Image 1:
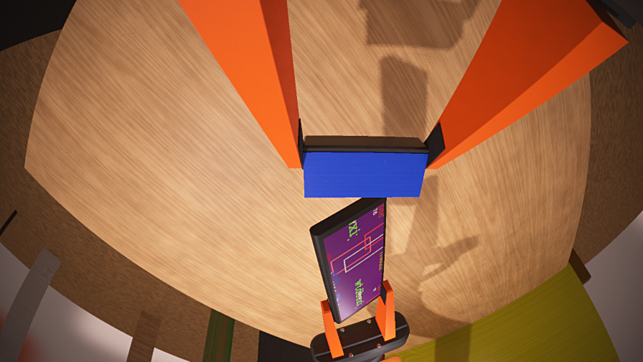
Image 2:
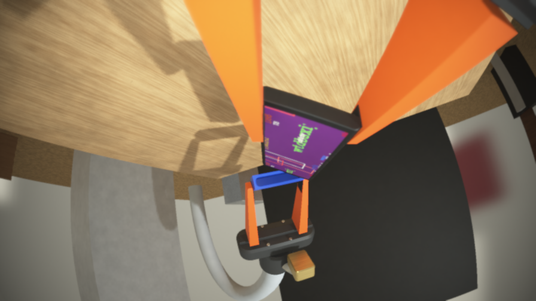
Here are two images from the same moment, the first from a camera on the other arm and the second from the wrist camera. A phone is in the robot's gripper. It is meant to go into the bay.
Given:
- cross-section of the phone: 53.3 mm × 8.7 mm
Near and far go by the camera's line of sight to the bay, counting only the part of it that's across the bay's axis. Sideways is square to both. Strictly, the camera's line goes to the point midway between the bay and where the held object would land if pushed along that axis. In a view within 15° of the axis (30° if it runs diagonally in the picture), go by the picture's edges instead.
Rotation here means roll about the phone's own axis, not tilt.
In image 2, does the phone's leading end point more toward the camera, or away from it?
Away
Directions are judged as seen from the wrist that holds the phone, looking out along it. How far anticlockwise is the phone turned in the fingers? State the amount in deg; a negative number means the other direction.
-19
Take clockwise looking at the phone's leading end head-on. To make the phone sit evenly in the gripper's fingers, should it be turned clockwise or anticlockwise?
Clockwise
